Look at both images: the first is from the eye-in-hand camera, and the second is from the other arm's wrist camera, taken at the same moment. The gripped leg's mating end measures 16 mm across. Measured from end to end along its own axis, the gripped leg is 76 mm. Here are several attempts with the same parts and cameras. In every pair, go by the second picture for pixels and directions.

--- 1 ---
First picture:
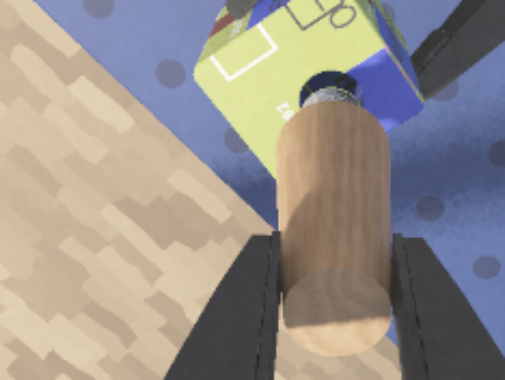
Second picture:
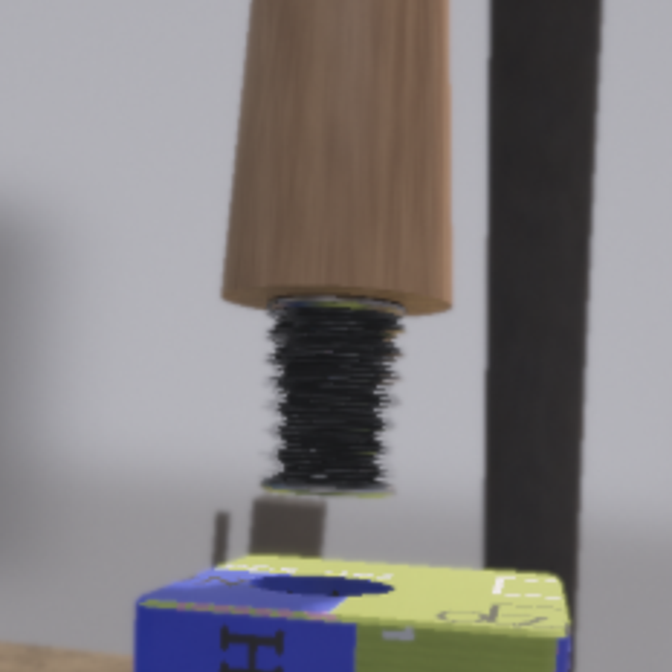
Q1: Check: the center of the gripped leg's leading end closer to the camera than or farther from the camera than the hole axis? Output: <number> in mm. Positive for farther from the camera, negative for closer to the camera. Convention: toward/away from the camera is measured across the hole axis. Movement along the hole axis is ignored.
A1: 0
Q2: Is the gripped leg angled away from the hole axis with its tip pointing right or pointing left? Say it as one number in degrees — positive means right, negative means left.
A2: 0
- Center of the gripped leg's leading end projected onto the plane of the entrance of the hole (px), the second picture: [323, 585]

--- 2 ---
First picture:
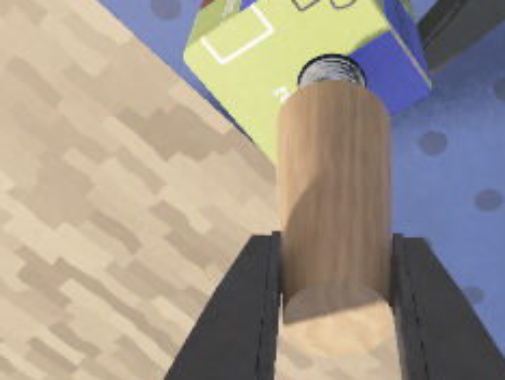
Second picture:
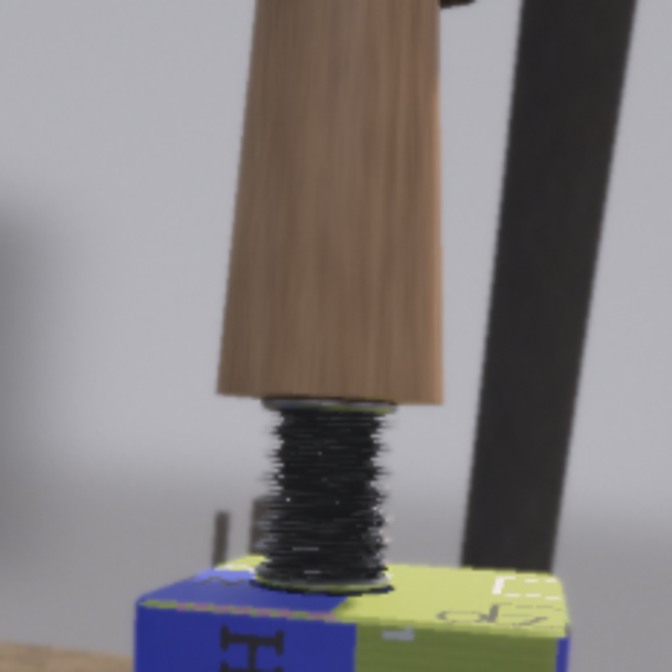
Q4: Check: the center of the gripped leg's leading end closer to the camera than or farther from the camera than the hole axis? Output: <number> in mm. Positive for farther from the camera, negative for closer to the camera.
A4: 0
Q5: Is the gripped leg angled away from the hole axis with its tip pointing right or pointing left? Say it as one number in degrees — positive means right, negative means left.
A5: 0
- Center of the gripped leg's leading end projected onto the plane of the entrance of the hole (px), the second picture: [321, 584]

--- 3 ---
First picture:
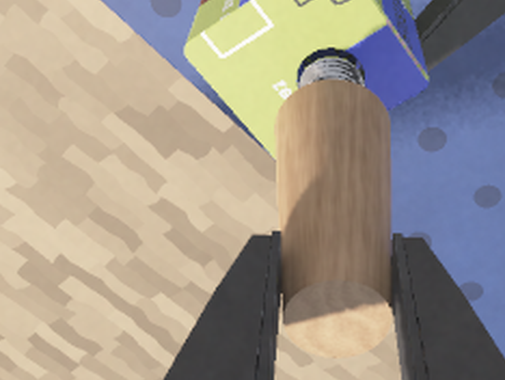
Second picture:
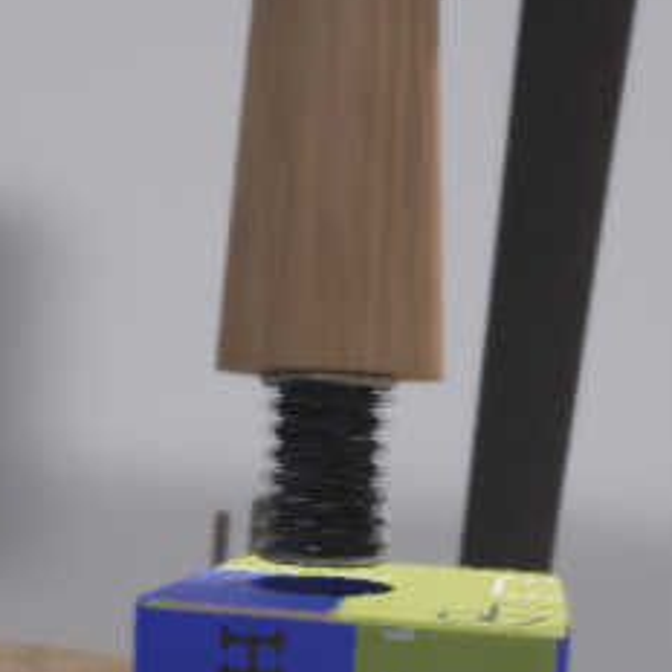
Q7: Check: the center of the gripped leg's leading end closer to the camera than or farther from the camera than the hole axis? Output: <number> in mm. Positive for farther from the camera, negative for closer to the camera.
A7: 0
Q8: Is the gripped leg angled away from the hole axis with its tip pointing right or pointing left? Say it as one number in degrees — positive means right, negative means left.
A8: 0
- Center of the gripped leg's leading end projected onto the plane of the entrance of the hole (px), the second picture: [320, 584]
